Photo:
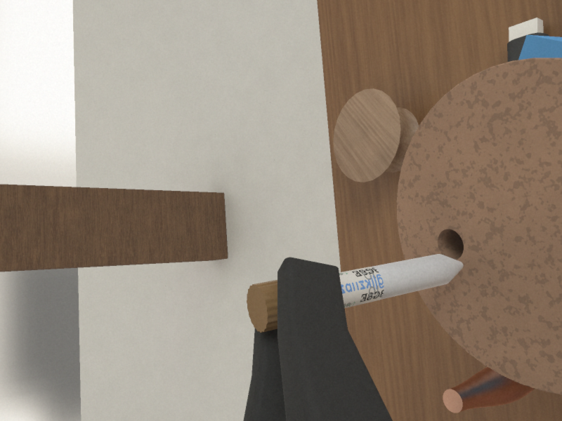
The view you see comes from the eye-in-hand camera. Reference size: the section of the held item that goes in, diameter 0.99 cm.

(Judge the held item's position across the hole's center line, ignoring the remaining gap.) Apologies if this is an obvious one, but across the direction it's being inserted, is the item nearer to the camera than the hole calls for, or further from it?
nearer

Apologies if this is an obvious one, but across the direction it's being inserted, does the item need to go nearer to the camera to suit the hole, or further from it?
further

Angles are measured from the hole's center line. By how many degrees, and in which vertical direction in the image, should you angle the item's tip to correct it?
4° up

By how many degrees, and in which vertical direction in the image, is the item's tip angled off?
4° down

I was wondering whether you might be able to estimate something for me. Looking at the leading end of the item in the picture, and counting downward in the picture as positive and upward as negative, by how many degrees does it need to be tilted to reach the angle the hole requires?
-4°

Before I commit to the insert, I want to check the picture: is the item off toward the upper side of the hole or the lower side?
It's off toward the lower side in the picture.

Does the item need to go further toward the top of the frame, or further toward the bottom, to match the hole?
Further toward the top
